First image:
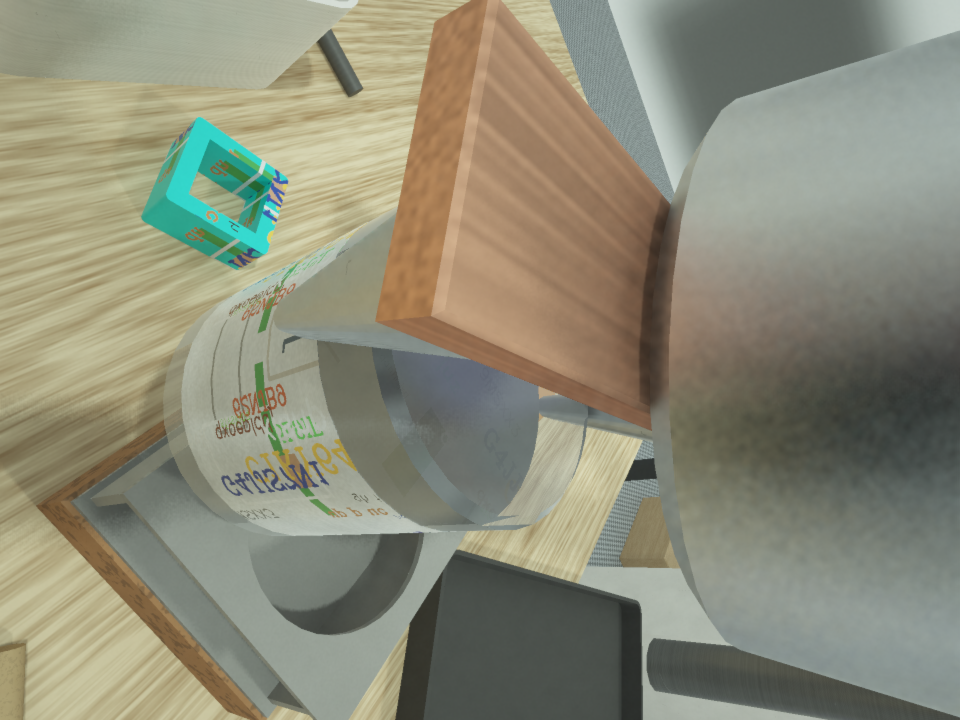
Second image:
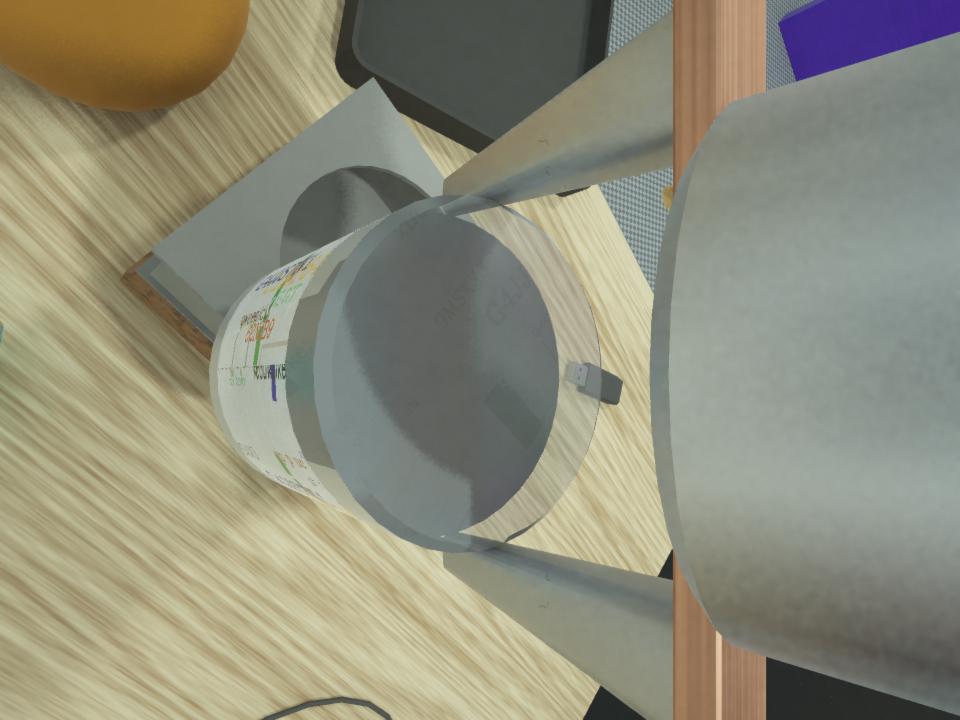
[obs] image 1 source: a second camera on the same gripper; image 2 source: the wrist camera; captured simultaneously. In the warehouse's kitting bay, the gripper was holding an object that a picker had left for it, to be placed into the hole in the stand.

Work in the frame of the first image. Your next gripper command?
Shift the object 32.9 mm down in the image and 28.8 mm away from the camera. Then slide it straight in.
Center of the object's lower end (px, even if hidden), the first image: (288, 410)
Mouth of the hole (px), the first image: (349, 517)
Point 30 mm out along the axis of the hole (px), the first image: (415, 513)
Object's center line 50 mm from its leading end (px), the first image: (423, 374)
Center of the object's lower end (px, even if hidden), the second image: (331, 375)
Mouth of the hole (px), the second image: (382, 269)
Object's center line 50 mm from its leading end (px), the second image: (424, 374)
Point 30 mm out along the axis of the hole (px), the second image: (430, 254)
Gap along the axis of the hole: 17.0 mm
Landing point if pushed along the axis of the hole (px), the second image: (309, 375)
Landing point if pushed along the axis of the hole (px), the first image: (254, 419)
